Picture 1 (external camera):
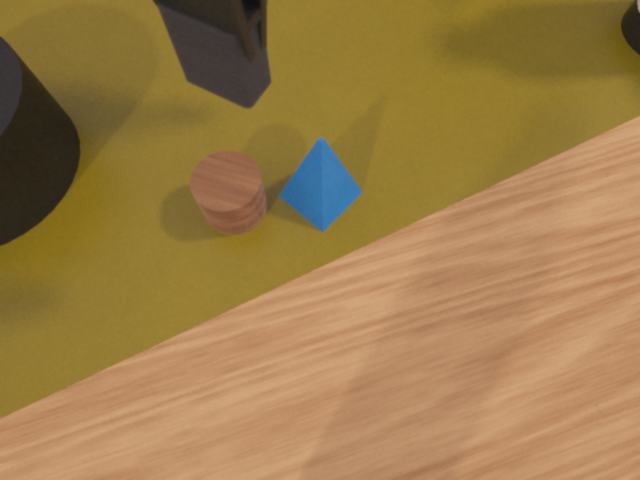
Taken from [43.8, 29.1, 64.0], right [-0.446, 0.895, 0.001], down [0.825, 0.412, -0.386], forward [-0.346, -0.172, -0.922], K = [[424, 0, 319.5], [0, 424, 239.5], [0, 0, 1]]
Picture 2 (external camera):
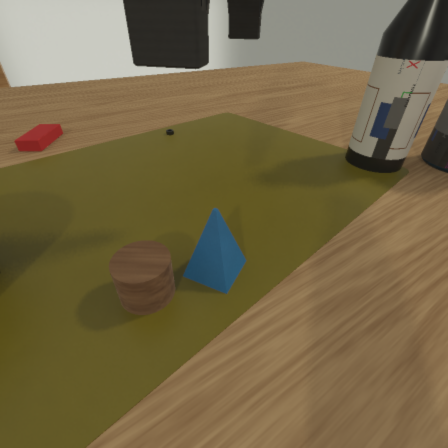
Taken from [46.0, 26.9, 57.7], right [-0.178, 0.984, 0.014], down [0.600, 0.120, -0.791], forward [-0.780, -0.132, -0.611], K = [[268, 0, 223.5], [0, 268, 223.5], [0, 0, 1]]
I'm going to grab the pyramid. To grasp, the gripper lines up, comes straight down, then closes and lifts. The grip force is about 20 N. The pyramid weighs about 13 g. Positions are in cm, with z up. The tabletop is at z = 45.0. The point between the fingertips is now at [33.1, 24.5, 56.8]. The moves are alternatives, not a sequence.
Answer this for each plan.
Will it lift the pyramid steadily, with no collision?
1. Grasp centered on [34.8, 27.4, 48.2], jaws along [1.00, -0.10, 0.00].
No
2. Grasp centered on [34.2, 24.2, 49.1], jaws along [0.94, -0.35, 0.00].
Yes
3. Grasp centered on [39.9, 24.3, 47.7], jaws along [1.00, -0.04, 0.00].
No
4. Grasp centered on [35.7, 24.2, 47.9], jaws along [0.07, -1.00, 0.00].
No
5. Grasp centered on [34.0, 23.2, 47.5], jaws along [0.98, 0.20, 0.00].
No
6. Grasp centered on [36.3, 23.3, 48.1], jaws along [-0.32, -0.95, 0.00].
No
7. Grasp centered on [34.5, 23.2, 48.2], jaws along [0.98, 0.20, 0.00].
No
